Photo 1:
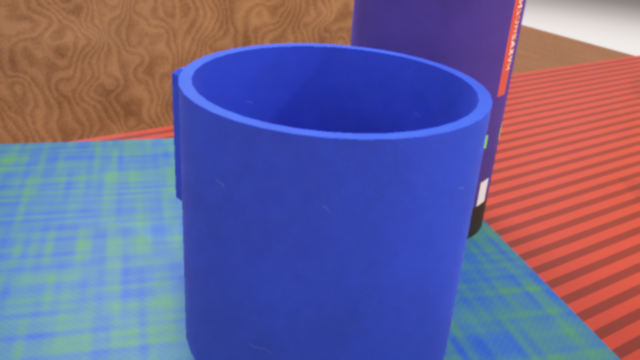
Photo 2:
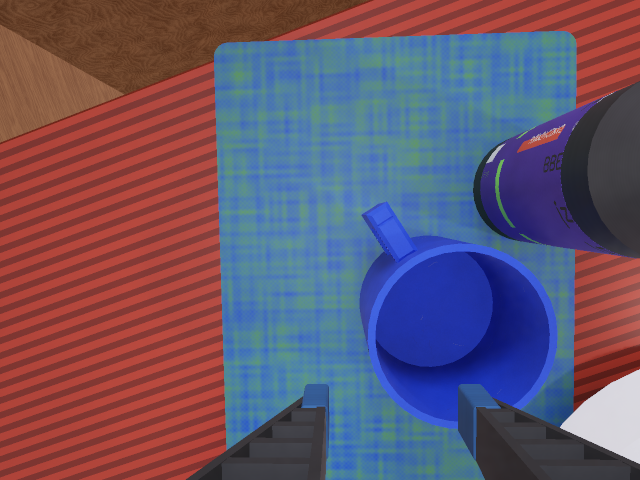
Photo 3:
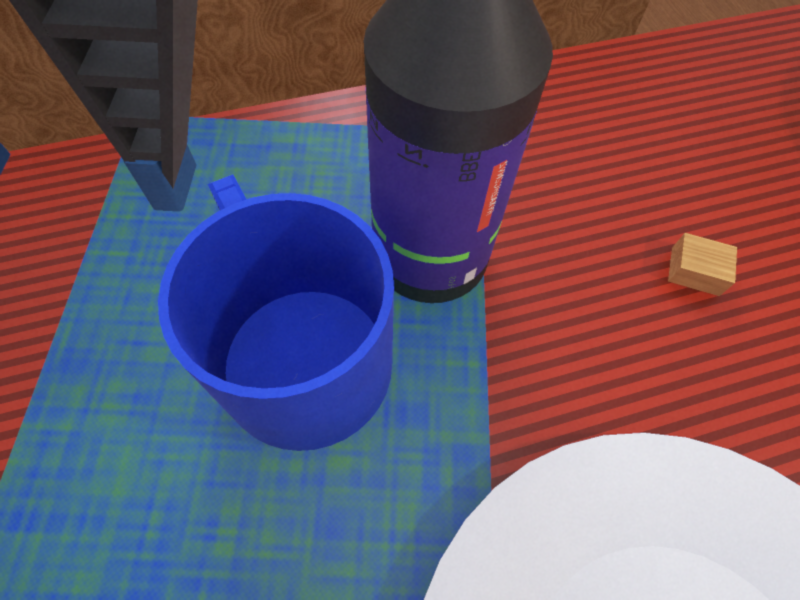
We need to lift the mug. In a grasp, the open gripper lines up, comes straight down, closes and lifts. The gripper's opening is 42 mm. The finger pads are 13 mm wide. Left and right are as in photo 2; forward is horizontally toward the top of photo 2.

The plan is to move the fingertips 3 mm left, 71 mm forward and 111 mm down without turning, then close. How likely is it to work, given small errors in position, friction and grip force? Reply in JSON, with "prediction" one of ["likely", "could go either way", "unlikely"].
{"prediction": "could go either way"}
